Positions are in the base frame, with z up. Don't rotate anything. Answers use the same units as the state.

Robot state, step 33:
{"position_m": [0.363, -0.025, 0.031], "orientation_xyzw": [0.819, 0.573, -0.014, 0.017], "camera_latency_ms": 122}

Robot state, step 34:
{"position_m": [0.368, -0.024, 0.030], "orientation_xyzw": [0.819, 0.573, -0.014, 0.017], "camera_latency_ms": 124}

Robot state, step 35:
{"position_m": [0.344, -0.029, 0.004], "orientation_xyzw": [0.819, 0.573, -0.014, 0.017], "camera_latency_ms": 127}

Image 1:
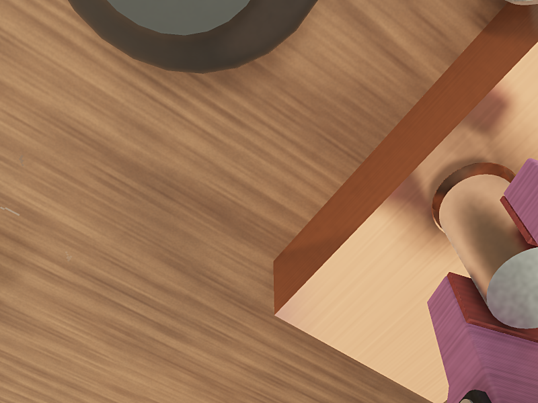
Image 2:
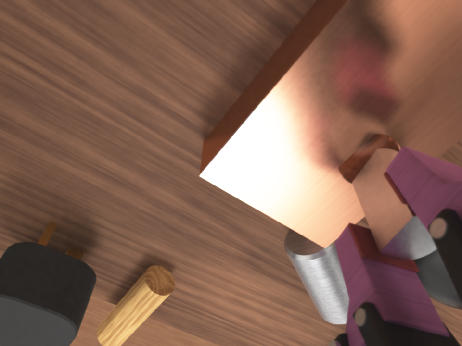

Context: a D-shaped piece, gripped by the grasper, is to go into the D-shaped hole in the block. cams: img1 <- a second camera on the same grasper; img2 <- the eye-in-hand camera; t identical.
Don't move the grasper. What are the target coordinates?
[0.344, -0.029, 0.004]
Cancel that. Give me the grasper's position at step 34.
[0.368, -0.024, 0.030]
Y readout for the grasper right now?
-0.029
